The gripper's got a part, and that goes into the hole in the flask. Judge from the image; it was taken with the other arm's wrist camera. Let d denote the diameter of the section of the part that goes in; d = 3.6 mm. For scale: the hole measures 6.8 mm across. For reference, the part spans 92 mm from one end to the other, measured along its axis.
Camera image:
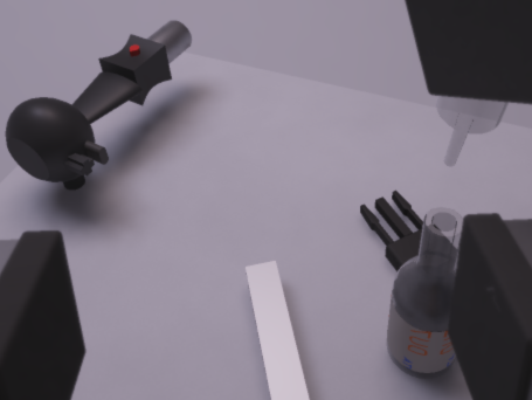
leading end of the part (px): (449, 161)
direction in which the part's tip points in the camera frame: [-0.04, 0.65, 0.76]
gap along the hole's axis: 24 mm
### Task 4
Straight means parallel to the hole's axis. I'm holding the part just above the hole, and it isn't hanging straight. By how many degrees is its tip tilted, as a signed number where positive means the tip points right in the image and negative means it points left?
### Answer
-6°
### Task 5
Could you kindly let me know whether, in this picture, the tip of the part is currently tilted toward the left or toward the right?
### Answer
The tip is tilted toward the left.
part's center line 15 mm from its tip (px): (464, 122)
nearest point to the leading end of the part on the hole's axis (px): (456, 159)
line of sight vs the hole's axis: 41°
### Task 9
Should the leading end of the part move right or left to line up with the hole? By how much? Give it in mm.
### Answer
right, 1 mm
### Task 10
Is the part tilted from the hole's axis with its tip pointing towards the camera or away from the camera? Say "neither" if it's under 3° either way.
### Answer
away
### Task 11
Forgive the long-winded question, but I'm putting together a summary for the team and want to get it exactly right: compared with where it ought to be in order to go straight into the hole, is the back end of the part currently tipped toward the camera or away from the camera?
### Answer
Toward
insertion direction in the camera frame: [0.03, 0.74, 0.67]
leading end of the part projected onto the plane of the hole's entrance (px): (438, 224)
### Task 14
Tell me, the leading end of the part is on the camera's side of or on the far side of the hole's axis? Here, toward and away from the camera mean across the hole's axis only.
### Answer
camera's side
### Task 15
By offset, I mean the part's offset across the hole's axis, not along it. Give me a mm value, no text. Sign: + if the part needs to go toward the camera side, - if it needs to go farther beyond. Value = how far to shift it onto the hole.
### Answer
-1
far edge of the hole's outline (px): (446, 212)
